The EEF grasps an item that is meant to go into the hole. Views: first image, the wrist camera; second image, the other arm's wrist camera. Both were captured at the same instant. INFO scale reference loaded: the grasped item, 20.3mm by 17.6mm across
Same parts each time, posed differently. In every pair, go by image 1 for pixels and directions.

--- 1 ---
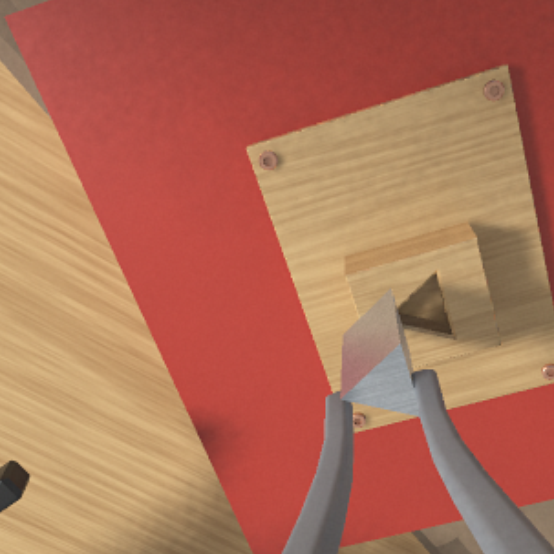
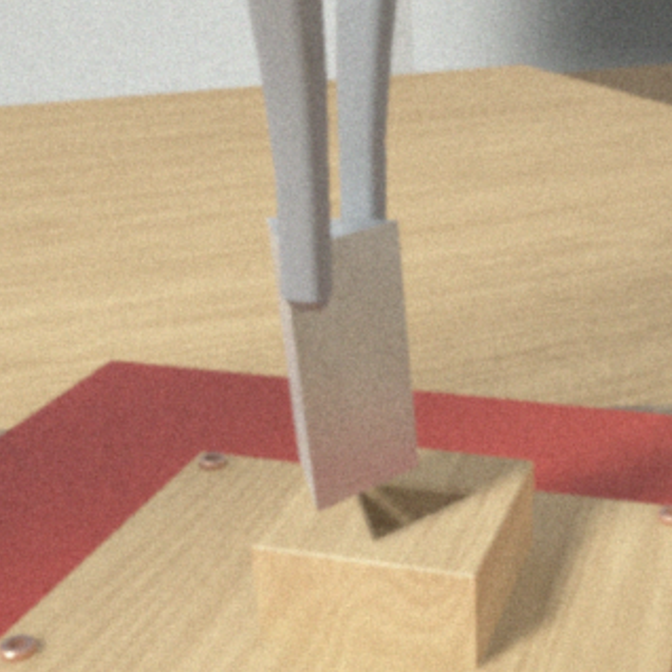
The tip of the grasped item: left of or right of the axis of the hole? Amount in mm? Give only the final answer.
13.7 mm left

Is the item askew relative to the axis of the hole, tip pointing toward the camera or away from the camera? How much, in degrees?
3° away

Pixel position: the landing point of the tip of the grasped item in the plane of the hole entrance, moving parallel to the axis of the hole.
(379, 310)

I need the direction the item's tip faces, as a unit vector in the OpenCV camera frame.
[0.02, -0.36, 0.93]

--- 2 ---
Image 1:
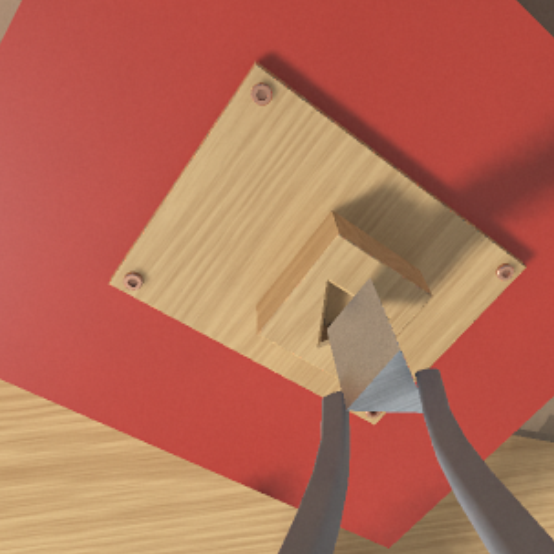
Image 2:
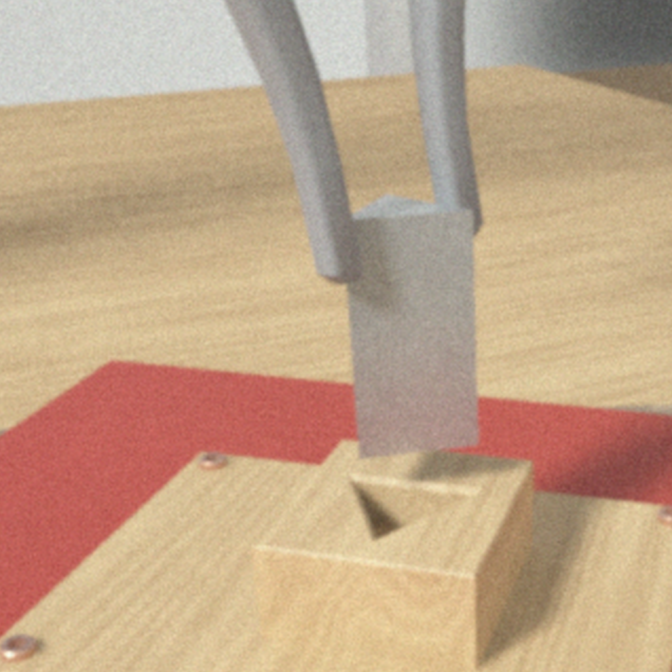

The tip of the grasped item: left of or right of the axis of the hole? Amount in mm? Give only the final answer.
5.4 mm right

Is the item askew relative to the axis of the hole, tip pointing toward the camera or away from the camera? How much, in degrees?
3° away

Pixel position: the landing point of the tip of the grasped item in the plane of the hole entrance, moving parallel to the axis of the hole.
(359, 299)

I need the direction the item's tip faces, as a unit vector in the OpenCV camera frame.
[-0.13, -0.46, 0.88]

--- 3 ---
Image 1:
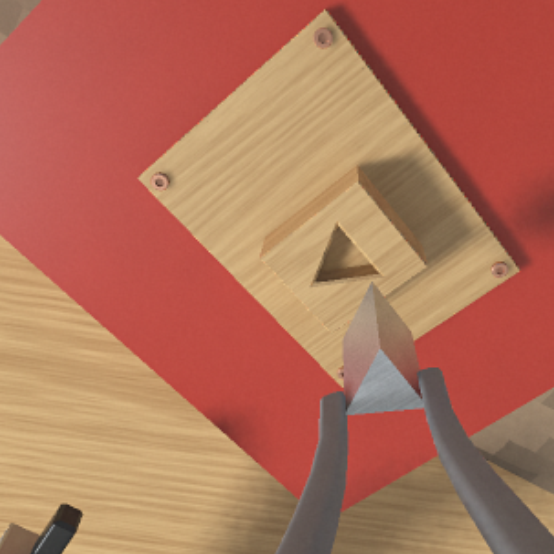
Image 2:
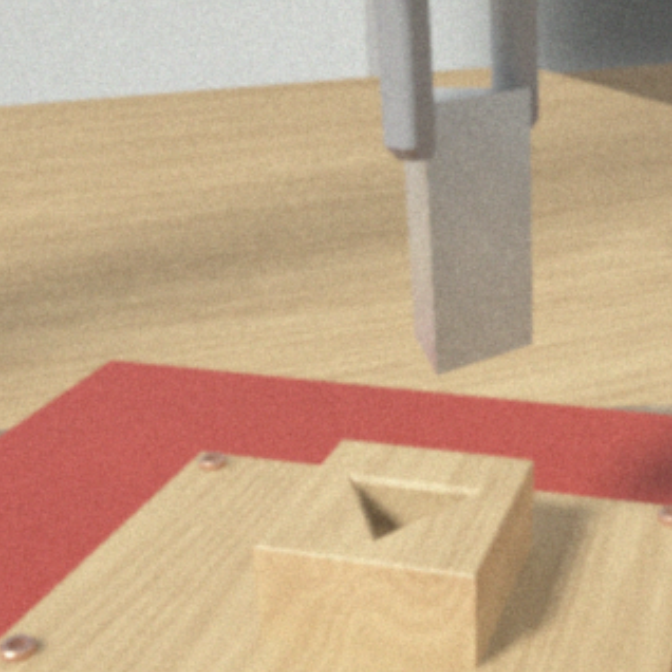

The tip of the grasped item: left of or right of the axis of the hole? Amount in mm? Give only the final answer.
8.6 mm right

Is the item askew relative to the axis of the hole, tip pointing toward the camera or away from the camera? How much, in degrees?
3° away

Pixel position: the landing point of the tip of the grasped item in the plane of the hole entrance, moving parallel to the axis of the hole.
(371, 278)

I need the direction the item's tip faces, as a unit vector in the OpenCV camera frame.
[0.00, -0.43, 0.90]

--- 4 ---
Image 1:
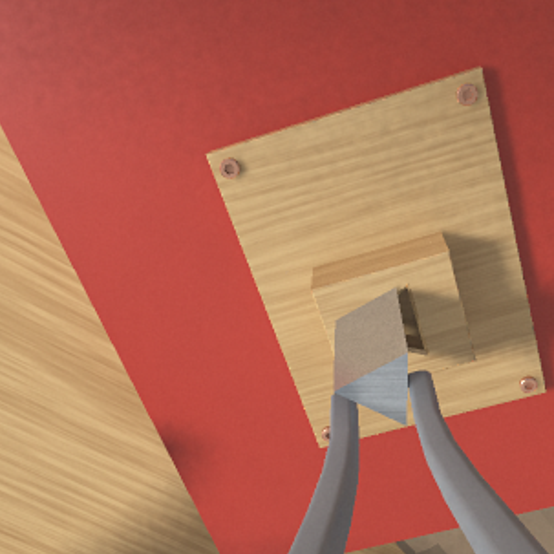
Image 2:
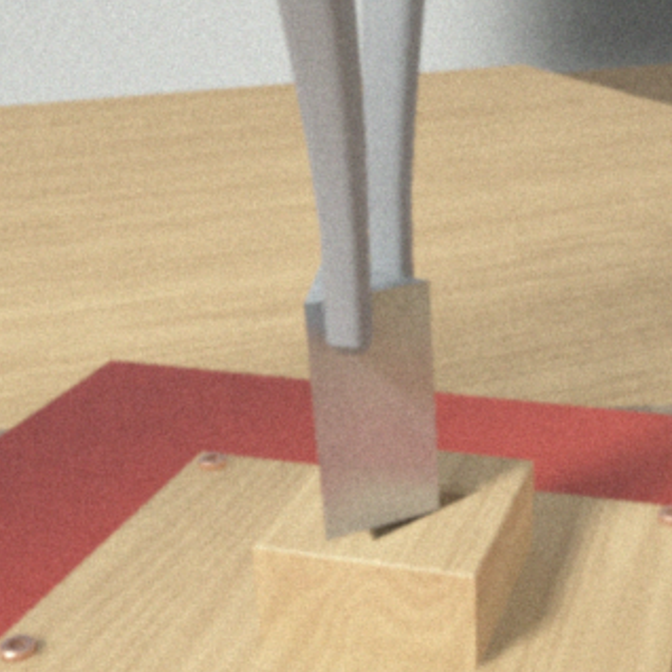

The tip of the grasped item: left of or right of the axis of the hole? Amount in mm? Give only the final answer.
5.6 mm left

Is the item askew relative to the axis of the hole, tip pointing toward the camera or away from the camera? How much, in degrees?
1° away

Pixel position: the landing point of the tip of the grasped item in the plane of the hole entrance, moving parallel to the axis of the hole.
(375, 319)

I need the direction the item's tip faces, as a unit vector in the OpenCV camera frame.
[0.01, -0.42, 0.91]
